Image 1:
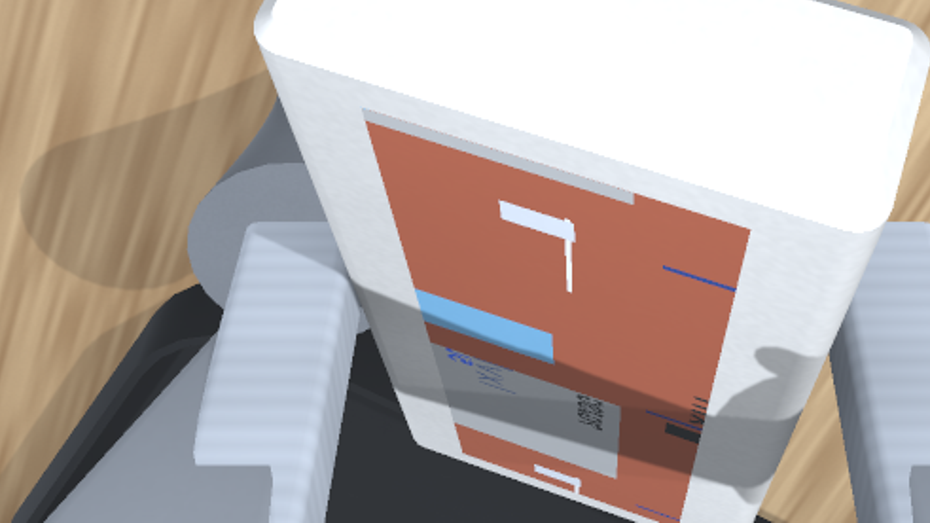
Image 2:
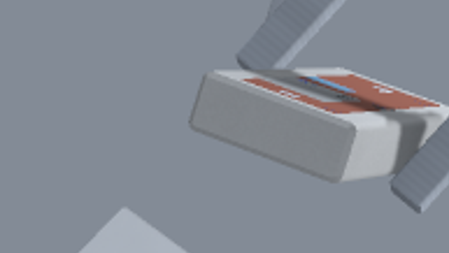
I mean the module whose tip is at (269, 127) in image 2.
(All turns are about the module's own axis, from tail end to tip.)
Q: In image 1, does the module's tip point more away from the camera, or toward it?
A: Away

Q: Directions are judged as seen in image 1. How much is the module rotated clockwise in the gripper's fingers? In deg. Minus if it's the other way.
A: +19

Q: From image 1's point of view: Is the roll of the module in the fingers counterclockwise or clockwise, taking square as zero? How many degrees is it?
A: Clockwise, 19°
